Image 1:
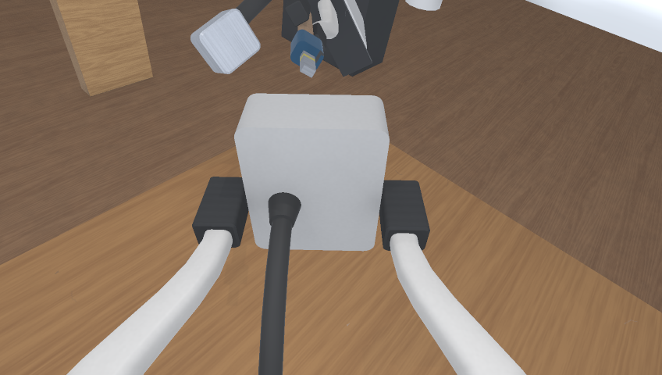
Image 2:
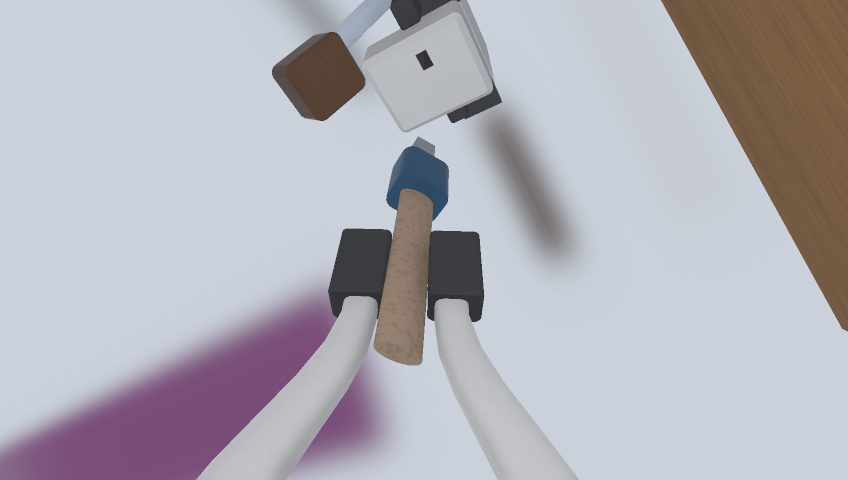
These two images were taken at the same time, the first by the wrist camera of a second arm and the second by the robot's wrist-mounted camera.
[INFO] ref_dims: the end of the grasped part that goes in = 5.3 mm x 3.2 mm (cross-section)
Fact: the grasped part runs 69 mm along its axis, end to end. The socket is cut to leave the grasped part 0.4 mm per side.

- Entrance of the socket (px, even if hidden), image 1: (291, 162)
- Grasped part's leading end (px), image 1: (308, 71)
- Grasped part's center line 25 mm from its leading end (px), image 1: (306, 45)
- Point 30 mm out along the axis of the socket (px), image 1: (299, 105)
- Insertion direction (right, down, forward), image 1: [-0.02, 0.68, -0.73]
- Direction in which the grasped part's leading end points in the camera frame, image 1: [0.07, 0.68, -0.73]
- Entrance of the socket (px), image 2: (424, 60)
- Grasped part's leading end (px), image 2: (423, 145)
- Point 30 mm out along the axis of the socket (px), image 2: (423, 98)
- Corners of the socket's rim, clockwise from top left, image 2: (415, 55), (425, 49), (433, 65), (423, 70)
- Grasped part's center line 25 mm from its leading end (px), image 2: (417, 196)
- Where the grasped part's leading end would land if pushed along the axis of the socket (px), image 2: (426, 63)
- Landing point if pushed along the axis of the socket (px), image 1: (295, 162)

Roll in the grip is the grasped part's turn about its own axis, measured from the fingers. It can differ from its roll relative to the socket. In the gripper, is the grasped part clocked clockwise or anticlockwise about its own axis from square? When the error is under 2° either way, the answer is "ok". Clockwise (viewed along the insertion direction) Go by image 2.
Clockwise

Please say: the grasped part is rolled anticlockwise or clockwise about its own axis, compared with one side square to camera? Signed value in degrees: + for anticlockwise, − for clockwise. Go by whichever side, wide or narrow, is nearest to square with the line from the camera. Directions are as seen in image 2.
-24

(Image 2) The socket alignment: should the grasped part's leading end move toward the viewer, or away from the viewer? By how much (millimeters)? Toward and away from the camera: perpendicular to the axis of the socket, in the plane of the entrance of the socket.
1.0 mm toward

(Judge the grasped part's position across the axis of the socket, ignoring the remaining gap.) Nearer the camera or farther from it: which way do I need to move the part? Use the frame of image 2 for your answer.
Nearer the camera.

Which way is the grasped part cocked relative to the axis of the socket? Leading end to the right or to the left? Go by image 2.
Right

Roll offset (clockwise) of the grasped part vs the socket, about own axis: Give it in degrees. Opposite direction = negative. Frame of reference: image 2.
-32

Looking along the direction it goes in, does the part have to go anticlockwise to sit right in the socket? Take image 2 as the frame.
No

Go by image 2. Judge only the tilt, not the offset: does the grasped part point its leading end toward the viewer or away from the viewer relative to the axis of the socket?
Away

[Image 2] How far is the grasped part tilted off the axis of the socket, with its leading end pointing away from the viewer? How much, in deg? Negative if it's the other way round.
4

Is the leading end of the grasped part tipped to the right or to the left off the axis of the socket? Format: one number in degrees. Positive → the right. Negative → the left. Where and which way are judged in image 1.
5

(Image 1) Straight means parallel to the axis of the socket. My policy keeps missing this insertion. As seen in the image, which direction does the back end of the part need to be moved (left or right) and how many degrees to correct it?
Right, 5 degrees
